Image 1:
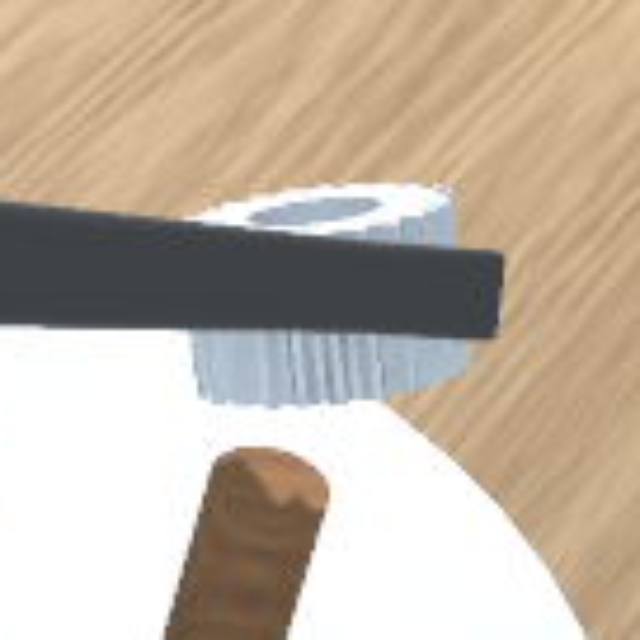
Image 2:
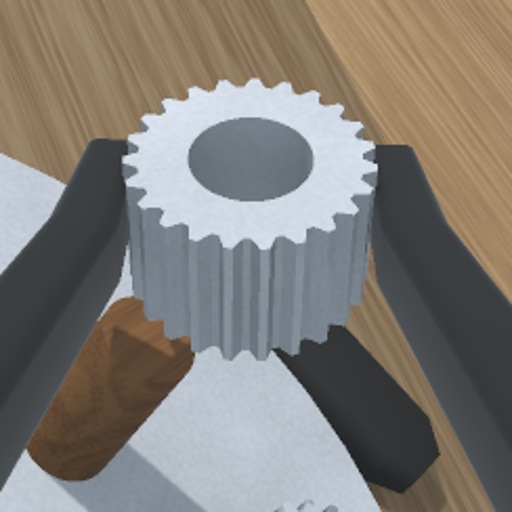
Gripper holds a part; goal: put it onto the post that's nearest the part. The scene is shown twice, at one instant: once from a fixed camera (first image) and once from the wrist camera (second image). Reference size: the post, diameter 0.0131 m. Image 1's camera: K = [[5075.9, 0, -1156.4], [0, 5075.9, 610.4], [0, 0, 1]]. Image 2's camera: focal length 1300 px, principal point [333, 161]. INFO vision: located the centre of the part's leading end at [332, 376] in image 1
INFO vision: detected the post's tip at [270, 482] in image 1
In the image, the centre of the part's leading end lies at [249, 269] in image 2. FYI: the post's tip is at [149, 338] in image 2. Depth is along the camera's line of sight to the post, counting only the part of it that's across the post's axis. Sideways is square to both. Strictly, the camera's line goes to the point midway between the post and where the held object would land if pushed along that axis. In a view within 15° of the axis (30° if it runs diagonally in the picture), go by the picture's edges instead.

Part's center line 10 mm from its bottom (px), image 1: [322, 286]
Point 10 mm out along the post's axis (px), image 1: [291, 410]
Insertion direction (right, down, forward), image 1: [-0.05, 0.77, 0.64]
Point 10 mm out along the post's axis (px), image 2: [187, 292]
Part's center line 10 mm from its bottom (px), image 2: [250, 210]
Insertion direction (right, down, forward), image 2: [-0.54, 0.64, 0.55]
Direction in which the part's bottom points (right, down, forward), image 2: [-0.06, 0.74, 0.67]
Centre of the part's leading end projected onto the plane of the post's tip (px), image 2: [179, 350]
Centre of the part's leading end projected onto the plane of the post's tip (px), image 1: [293, 505]
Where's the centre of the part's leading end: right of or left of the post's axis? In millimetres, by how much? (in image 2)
4 mm right
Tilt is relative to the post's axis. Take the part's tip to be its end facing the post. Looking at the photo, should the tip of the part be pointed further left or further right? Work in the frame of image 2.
It should be pointed further left.
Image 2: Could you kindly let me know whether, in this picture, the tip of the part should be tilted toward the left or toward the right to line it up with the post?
The tip should be tilted toward the left.
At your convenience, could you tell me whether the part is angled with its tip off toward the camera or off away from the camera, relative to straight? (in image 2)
Away
